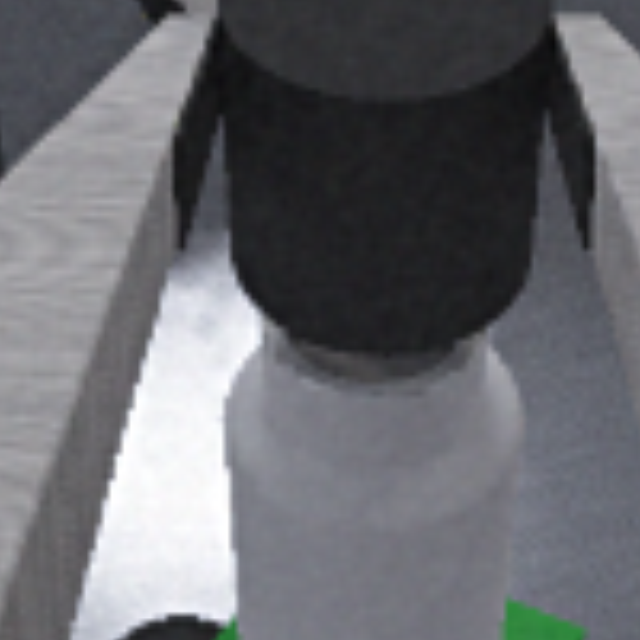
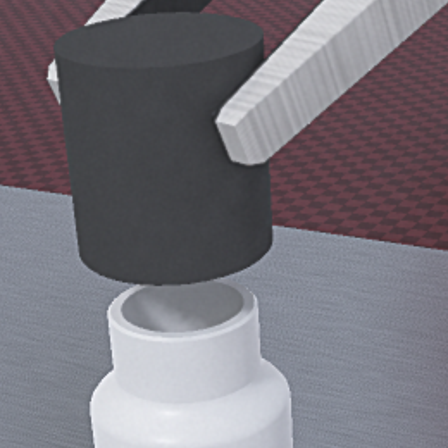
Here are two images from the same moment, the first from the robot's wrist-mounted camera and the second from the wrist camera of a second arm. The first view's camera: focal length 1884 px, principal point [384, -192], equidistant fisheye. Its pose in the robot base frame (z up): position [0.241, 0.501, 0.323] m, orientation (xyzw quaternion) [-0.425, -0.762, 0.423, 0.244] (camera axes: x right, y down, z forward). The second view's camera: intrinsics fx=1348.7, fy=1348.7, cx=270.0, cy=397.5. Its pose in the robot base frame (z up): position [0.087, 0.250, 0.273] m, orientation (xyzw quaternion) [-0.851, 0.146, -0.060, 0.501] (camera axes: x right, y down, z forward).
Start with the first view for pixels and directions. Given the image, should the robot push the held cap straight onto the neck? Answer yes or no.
Yes. It's lined up and straight, so slide it straight on.
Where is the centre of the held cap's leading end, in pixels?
[381, 247]
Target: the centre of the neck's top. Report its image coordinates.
[374, 312]
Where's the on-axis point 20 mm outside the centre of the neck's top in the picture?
[376, 166]
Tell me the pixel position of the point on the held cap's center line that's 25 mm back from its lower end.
[384, 47]
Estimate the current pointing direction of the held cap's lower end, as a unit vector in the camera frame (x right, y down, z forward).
[-0.01, 0.85, 0.52]
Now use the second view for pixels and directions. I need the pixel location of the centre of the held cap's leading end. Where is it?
[176, 245]
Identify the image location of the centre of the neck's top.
[182, 304]
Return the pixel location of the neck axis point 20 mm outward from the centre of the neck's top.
[172, 181]
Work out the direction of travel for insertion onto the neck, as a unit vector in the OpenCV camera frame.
[0.04, 0.87, 0.49]
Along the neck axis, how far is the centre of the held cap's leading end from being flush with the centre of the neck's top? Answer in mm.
9.6 mm
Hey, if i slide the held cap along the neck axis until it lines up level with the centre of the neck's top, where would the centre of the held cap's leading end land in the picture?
[181, 303]
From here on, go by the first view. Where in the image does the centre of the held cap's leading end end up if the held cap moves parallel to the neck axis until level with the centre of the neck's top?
[380, 314]
